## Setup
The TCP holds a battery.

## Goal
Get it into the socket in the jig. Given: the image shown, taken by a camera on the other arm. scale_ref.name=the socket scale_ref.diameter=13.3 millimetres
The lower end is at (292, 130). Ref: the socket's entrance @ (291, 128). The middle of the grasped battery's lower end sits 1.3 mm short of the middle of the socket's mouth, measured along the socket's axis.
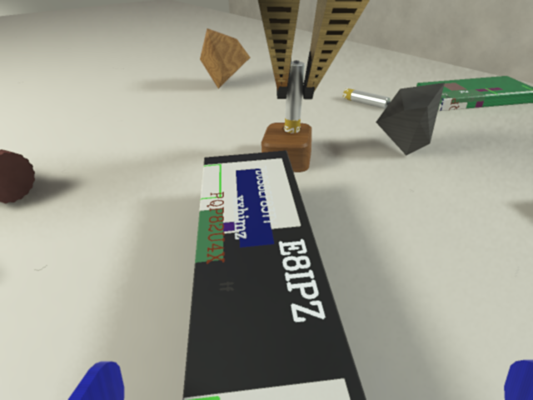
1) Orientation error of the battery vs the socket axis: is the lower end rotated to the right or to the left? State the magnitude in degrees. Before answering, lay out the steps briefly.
Lower end at (292, 130)
30 mm back along its center line: (294, 86)
If it were straight, that would be at (291, 86)
The difference has a component of 3.0 px to the right
At about 1.59 px/mm, that's 3.0 / 1.59 = 1.9 mm
Its tail end leans asin(1.9 / 30) = 4° that way, so its lower end points to the left
Final answer: 4 degrees left
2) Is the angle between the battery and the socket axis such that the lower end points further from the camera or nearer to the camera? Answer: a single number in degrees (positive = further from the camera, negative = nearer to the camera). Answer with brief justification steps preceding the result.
If it were straight, the battery would be seen about 66° from end-on
It's seen about 67° from end-on
Its tail end leans 67 - 66 = 1° further from the camera, so its lower end points nearer to the camera
Final answer: -1
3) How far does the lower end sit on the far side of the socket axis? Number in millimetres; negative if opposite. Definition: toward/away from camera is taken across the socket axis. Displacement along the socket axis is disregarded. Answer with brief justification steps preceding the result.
Lower end at (292, 130), socket at (291, 128)
Gap along the axis ≈ 1.3 mm
Pushed straight in, it lands at (292, 132)
Its miss has a component of 3.4 px nearer to the camera
Scale that way ≈ 0.6 px/mm
Offset = 3.4 / 0.6 = 5.7 mm
Final answer: -5.7
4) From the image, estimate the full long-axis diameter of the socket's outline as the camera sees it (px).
19
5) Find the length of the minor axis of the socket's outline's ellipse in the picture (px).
8
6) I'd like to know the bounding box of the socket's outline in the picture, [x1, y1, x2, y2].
[281, 124, 300, 132]
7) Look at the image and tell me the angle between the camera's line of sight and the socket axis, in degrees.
66
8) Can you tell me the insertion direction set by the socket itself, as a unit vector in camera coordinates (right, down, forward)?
[0.04, 0.82, 0.57]
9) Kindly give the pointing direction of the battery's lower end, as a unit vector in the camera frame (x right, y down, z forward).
[-0.02, 0.83, 0.56]
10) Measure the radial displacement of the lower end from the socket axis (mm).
5.6
